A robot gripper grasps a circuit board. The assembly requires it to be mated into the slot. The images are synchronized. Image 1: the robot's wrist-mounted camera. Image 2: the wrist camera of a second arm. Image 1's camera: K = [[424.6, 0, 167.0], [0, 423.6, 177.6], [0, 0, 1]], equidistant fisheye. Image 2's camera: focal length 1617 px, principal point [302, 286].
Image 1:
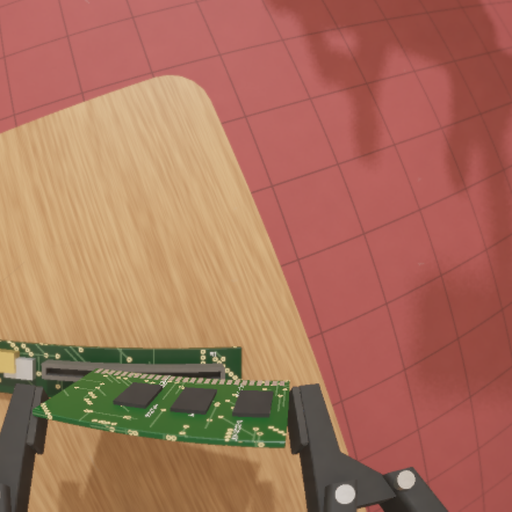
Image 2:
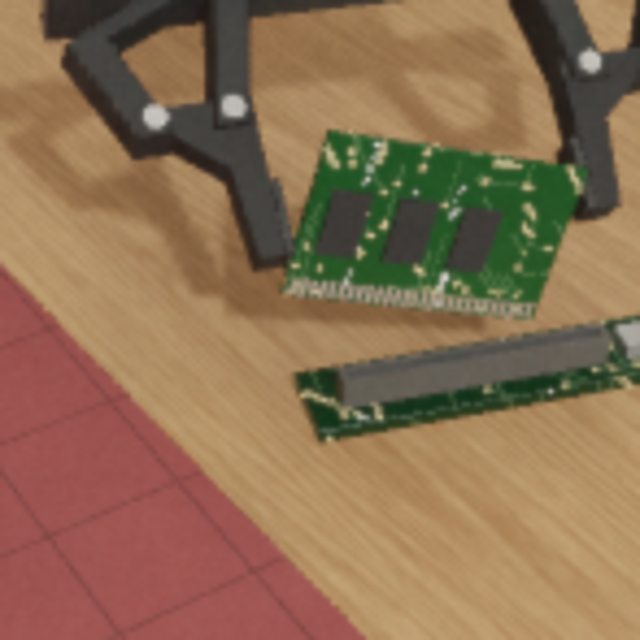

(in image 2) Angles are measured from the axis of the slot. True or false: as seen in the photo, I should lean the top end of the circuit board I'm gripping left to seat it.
True
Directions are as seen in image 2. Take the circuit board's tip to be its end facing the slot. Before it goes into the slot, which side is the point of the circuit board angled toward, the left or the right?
It's angled toward the left.
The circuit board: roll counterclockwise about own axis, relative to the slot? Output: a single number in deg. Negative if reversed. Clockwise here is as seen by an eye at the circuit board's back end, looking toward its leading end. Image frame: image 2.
0
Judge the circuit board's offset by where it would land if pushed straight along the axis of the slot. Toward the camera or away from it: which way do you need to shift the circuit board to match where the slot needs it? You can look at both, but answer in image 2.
Away
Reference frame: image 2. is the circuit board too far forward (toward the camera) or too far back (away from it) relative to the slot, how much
too far forward, 9.6 mm
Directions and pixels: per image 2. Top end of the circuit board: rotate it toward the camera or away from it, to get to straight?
Toward
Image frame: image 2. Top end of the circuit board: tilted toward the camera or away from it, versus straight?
Away
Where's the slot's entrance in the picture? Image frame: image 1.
[131, 375]
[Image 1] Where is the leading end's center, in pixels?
[188, 379]
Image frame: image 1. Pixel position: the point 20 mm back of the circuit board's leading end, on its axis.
[167, 408]
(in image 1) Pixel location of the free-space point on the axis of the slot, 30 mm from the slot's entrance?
[122, 400]
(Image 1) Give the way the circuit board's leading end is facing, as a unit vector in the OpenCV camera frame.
[0.29, 0.10, 0.95]
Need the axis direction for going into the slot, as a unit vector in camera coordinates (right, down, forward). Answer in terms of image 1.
[0.00, 0.25, 0.97]
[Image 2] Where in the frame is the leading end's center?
[409, 306]
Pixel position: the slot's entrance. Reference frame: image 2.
[476, 352]
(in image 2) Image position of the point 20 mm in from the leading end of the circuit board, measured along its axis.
[439, 217]
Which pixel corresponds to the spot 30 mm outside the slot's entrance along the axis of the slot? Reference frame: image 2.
[490, 237]
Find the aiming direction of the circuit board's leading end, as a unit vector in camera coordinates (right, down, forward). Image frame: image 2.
[-0.26, 0.87, 0.41]
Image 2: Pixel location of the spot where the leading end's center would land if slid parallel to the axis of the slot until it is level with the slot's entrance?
[403, 374]
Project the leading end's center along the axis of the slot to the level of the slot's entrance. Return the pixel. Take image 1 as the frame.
[185, 367]
